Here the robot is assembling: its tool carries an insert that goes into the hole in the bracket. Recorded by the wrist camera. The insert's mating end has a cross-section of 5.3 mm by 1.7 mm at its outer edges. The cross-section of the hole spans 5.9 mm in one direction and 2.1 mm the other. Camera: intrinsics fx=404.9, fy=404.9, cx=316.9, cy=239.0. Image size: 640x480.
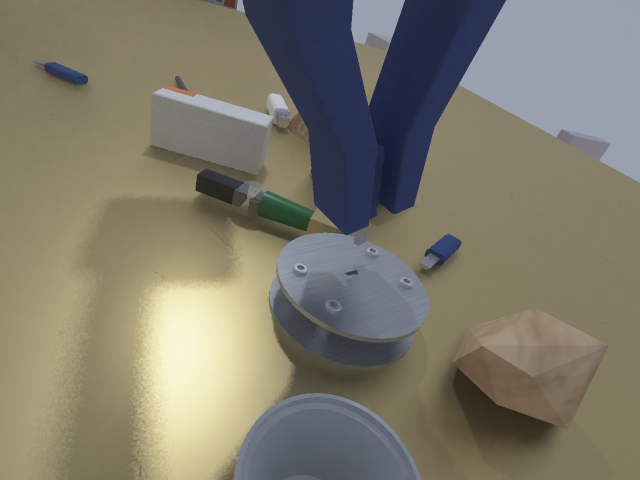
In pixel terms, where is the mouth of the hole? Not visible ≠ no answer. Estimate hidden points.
(352, 273)

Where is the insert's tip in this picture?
(360, 242)

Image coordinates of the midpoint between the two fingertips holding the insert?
(364, 204)

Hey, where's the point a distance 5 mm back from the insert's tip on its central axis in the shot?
(362, 232)

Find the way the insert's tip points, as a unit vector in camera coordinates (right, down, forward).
[0.00, 0.73, 0.68]

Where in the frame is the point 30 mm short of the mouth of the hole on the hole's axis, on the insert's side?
(382, 199)

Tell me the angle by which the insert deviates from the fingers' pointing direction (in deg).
0 degrees

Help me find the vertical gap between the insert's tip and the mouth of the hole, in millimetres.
7.2 mm

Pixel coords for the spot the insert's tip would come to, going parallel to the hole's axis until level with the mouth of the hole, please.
(354, 258)

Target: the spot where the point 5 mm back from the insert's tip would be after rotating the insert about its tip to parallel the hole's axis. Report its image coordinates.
(365, 231)

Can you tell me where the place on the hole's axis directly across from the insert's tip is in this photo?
(358, 257)

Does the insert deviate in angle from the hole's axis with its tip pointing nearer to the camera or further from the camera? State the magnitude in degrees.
Further, 14 degrees

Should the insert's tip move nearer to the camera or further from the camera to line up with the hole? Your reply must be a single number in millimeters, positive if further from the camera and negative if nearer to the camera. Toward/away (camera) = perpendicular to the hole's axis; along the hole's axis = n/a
-9.8

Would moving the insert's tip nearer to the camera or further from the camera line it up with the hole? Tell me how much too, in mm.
Nearer, 9.8 mm

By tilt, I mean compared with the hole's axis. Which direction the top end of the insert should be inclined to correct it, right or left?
It should be inclined to the right.

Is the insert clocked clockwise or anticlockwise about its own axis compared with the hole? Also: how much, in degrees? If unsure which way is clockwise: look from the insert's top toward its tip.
0 degrees
